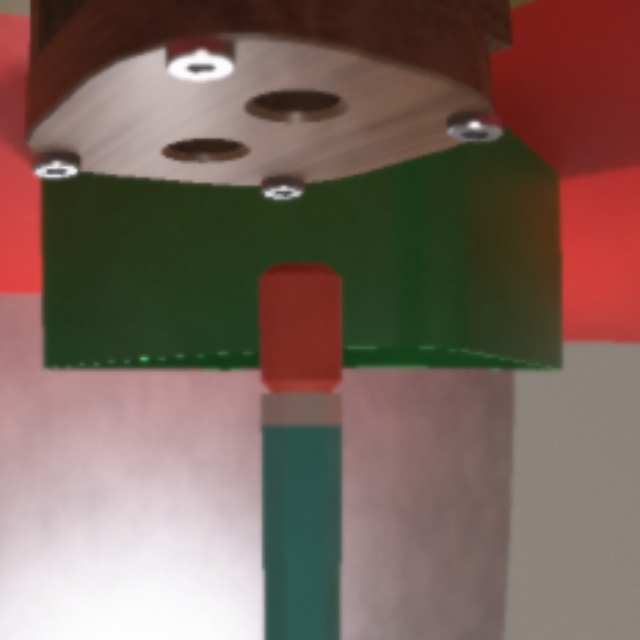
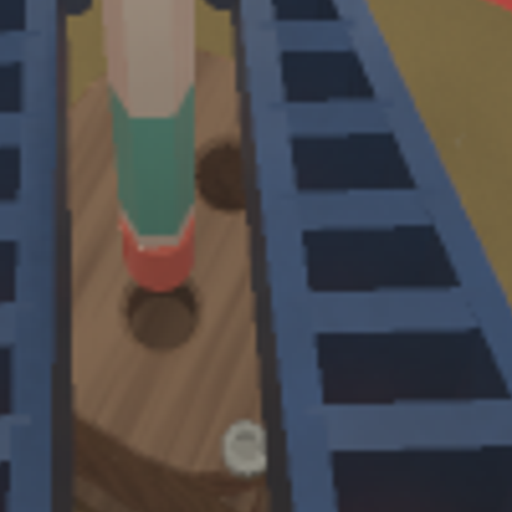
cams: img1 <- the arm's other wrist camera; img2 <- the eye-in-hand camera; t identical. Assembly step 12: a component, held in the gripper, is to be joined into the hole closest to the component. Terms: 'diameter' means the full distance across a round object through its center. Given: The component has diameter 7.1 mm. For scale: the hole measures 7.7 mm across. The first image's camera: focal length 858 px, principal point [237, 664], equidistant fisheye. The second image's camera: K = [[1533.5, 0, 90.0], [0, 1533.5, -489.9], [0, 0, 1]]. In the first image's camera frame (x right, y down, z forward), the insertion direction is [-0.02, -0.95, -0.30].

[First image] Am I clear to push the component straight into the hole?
Yes. It's lined up and straight, so slide it straight in.
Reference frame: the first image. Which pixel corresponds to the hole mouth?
[296, 107]
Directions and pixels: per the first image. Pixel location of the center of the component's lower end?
[300, 267]
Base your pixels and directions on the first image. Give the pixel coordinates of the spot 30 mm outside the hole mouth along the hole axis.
[301, 438]
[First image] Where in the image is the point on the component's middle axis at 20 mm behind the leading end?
[302, 494]
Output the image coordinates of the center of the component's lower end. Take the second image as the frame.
[159, 257]
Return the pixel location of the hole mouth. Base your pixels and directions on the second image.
[161, 310]
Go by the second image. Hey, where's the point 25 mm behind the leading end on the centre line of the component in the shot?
[154, 151]
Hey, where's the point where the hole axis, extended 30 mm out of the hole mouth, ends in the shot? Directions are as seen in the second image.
[156, 196]
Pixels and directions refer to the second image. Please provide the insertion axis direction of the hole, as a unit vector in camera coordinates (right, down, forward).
[0.05, 0.72, 0.70]
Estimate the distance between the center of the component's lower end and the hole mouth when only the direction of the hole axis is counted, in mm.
15
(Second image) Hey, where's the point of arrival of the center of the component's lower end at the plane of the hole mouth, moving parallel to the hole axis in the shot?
[161, 310]
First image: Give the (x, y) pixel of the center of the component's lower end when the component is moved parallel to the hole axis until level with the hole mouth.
[296, 107]
